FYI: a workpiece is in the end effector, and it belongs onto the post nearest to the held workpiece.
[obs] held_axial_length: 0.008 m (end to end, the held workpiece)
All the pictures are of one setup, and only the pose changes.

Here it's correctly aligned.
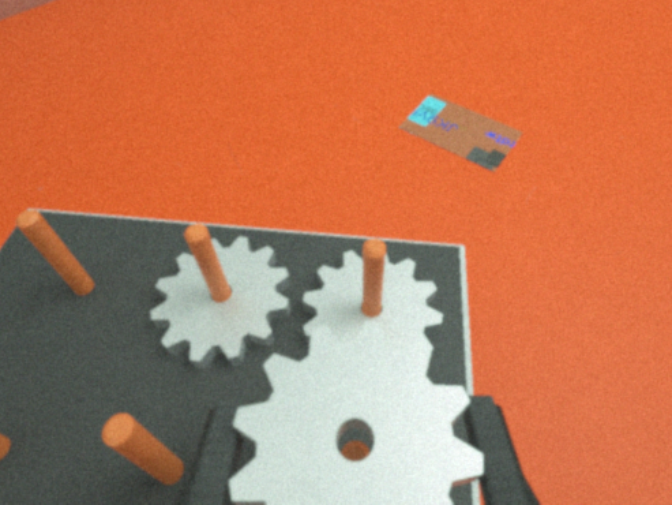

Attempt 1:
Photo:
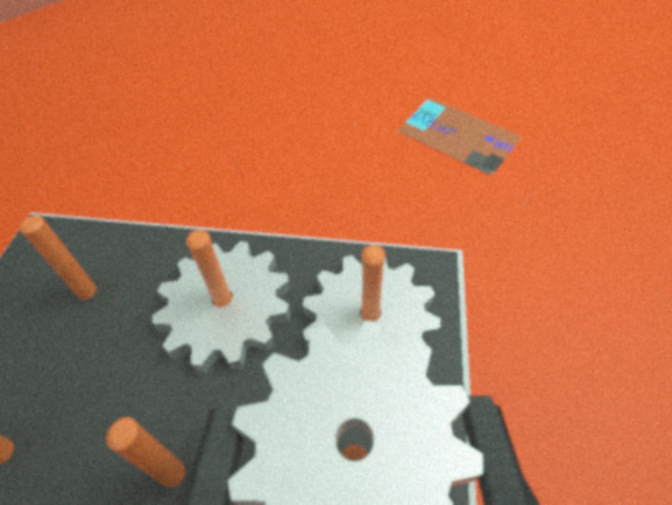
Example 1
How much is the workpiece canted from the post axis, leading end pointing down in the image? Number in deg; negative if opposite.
0

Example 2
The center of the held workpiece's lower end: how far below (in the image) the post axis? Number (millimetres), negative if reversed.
-0.1

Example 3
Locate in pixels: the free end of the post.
(354, 460)

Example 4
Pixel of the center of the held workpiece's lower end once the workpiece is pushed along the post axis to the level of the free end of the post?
(354, 460)

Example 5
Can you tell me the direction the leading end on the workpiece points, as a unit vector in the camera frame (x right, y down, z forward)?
[0.00, 0.68, 0.73]

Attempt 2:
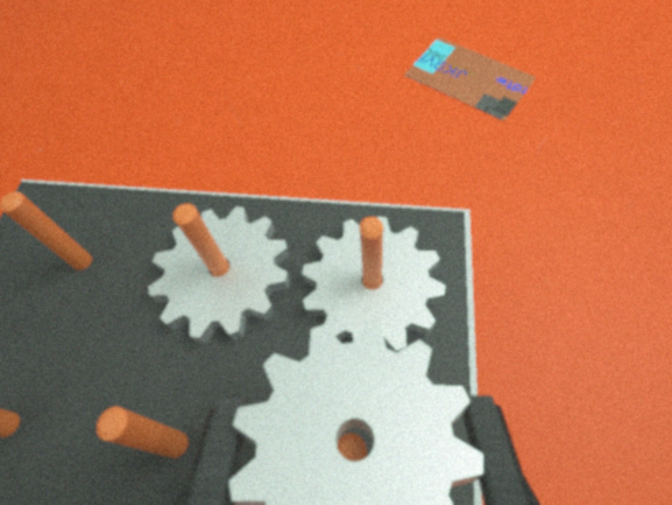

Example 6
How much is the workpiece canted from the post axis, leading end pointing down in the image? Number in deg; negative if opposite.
+7

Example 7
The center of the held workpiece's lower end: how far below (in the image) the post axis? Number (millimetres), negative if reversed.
0.0

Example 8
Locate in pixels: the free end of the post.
(350, 450)

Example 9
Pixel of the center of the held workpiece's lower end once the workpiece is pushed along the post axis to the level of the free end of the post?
(356, 450)

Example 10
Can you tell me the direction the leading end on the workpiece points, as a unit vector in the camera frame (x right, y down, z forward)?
[0.01, 0.68, 0.73]
